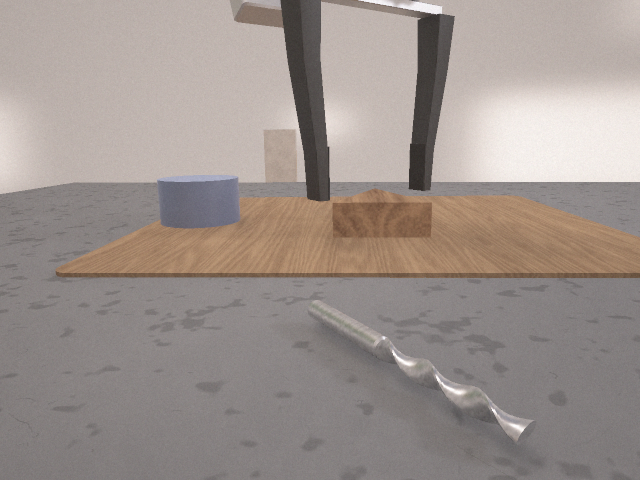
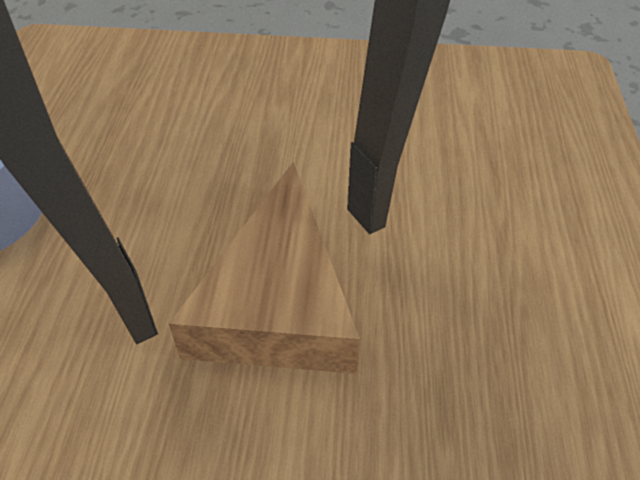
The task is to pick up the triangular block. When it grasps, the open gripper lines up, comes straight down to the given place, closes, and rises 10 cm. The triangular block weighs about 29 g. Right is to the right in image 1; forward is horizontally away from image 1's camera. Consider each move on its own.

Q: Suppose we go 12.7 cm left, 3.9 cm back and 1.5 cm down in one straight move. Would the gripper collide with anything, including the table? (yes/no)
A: yes

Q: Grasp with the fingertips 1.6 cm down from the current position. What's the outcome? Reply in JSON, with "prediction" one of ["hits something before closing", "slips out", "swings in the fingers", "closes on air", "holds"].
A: {"prediction": "holds"}

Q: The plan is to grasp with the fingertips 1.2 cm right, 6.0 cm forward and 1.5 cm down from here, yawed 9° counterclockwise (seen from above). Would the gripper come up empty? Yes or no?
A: Yes

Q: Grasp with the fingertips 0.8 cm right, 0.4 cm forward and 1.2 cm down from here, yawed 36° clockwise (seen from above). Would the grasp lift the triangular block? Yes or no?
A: Yes

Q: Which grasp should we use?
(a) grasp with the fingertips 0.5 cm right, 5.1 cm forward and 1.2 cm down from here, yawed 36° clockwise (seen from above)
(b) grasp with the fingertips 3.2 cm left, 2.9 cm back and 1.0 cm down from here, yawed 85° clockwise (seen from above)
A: (a)

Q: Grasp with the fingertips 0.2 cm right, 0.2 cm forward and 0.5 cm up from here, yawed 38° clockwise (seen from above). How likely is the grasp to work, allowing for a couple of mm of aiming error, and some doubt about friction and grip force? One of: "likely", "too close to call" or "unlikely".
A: unlikely
